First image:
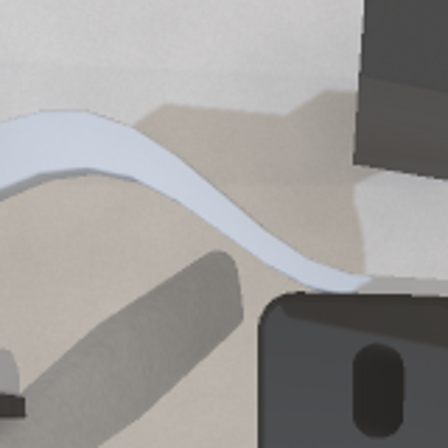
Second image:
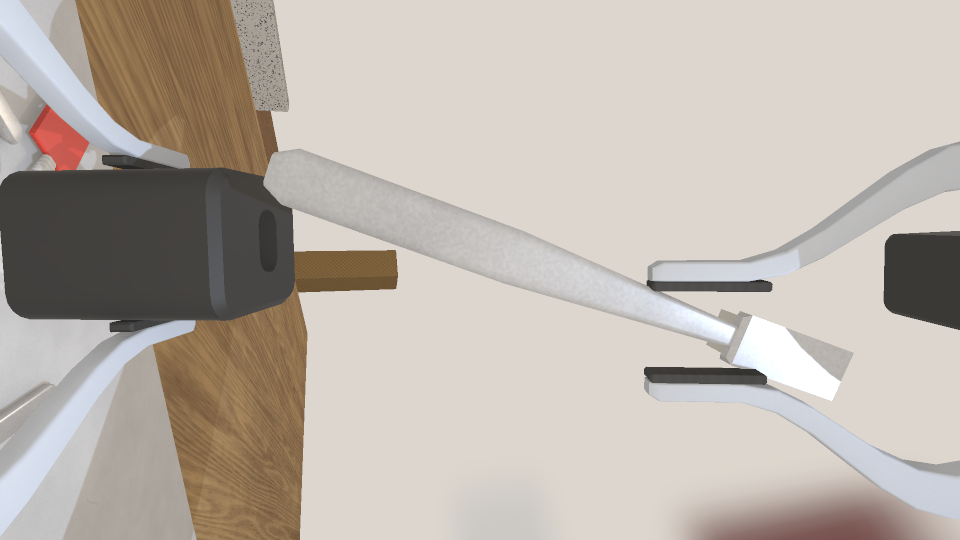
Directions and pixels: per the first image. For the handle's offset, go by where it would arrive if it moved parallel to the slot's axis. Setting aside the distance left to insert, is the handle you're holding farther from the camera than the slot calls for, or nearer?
Farther
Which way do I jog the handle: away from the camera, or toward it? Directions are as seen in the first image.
toward
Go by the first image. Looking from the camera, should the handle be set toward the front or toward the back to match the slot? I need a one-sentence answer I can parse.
It should be set toward the front.
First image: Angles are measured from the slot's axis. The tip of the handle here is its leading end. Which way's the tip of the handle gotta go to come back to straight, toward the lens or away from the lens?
Toward
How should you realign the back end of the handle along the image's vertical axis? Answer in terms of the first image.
Tilt it up
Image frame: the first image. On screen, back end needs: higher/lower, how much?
Higher, 16°
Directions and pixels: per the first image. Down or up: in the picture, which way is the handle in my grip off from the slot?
up
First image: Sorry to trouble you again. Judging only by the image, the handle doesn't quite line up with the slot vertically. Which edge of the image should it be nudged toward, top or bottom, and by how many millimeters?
Bottom, 7 mm
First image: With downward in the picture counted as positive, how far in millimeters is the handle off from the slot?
-7 mm
